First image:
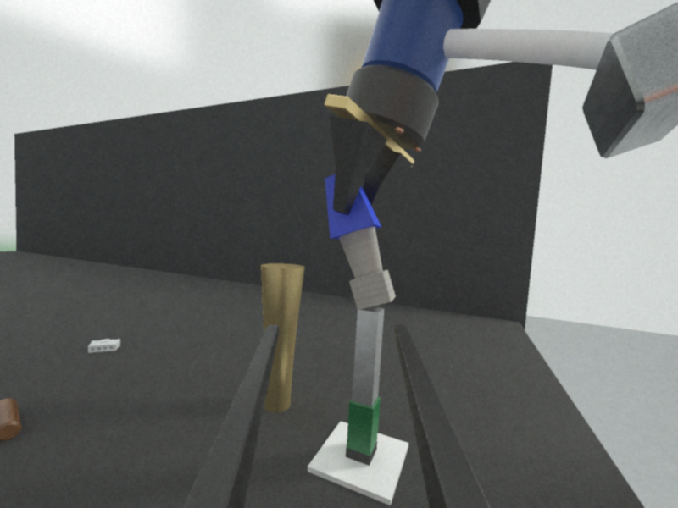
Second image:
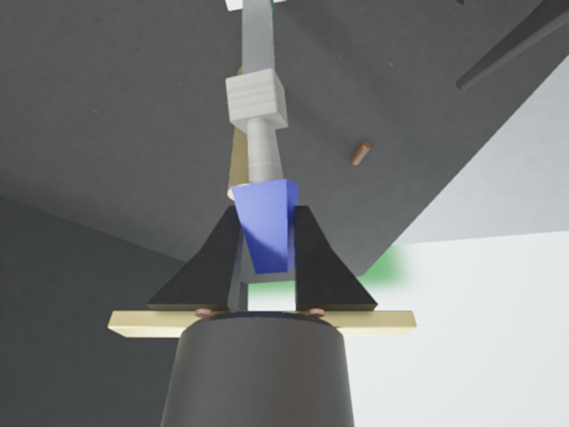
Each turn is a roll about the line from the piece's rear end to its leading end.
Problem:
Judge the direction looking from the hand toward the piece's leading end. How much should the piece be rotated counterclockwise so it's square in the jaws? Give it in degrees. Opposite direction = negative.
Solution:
-12.5

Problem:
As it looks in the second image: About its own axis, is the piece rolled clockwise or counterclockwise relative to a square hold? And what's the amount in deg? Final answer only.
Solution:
counterclockwise, 12.5 deg
